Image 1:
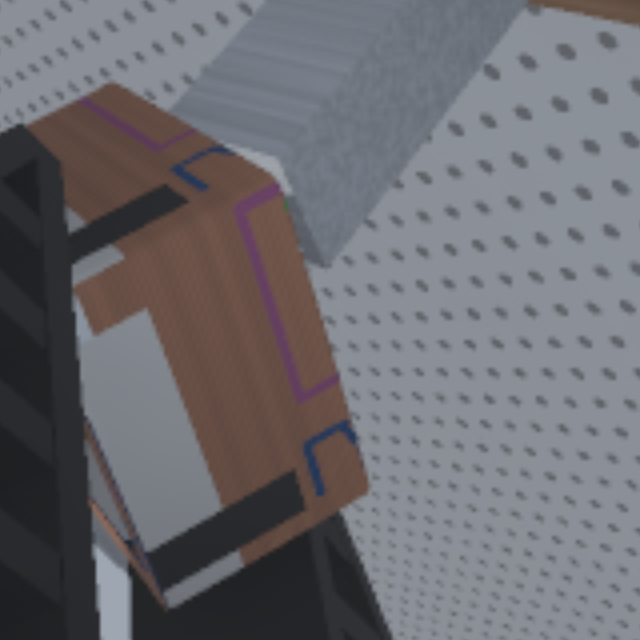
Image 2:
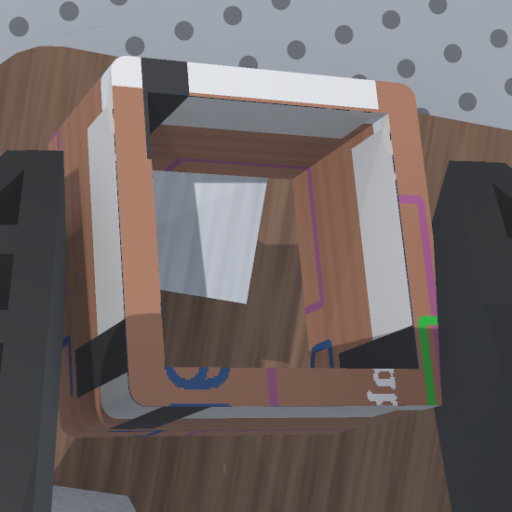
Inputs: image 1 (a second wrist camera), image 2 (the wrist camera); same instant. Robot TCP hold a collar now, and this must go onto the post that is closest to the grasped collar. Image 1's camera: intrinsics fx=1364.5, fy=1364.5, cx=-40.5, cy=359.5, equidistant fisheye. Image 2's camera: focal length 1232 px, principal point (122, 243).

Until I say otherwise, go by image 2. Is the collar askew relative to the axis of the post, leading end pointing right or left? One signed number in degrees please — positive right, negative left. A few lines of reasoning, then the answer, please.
Leading end at (197, 285)
10 mm back along its center line: (239, 258)
If it were straight, that would be at (216, 291)
The difference has a component of 24.4 px right
At about 10.67 px/mm, that's 24.4 / 10.67 = 2.3 mm
Its rear end leans asin(2.3 / 10) = 13° that way, so its leading end points left
So: -13
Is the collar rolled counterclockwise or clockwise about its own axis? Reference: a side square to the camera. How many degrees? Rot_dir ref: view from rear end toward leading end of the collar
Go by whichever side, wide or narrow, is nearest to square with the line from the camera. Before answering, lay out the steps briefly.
Across its leading end, its midline runs from (186, 143) to (208, 436)
Square to the camera, that would run from (118, 157) to (276, 414)
So it's rolled about 30° clockwise
So: clockwise, 30 deg
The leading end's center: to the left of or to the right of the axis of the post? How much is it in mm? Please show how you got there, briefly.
Leading end at (197, 285), post at (194, 229)
Gap along the axis ≈ 7.6 mm
Pushed straight on, it lands at (184, 280)
Its miss has a component of 9.9 px left
Scale that way ≈ 9.32 px/mm
Offset = 9.9 / 9.32 = 1.1 mm
So: left, 1.1 mm
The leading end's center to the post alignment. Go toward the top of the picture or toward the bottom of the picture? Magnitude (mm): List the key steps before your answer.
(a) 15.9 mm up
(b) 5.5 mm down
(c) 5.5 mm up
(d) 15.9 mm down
Leading end at (197, 285), post at (194, 229)
Gap along the axis ≈ 7.6 mm
Pushed straight on, it lands at (184, 280)
Its miss has a component of 51.6 px toward the bottom of the picture
Scale that way ≈ 9.44 px/mm
Offset = 51.6 / 9.44 = 5.5 mm
So: c
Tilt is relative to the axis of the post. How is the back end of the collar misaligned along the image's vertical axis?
Tilted up
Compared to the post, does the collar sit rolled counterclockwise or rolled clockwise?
counterclockwise
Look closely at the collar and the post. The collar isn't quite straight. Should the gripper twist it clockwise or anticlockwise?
clockwise
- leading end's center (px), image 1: (240, 277)
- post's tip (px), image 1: (242, 196)
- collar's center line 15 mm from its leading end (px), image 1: (82, 363)
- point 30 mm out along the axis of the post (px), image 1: (24, 456)
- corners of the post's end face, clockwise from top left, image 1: (156, 124), (277, 158), (327, 269), (212, 229)
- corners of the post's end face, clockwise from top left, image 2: (141, 153), (268, 176), (246, 303), (119, 283)
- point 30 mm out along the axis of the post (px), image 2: (259, 233)
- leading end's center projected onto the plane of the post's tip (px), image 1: (291, 213)
